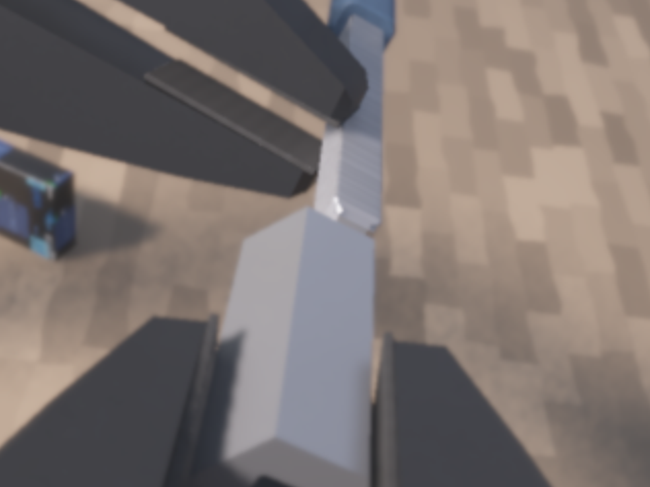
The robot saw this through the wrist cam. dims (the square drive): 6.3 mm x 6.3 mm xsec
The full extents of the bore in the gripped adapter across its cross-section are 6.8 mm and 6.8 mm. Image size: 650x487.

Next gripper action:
Shift the gripped adapter 3 mm right. Then push it straight on.
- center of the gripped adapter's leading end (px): (310, 271)
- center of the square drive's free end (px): (345, 235)
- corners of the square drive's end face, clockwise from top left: (336, 207), (376, 227), (354, 262), (315, 242)
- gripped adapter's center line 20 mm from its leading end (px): (297, 376)
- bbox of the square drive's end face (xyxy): [315, 207, 376, 262]
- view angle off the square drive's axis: 27°
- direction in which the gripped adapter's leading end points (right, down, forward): [-0.01, -0.49, 0.87]
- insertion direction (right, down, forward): [-0.01, -0.49, 0.87]
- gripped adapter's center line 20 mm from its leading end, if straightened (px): (297, 376)
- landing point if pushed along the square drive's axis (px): (315, 231)
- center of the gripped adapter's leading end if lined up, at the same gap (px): (342, 275)
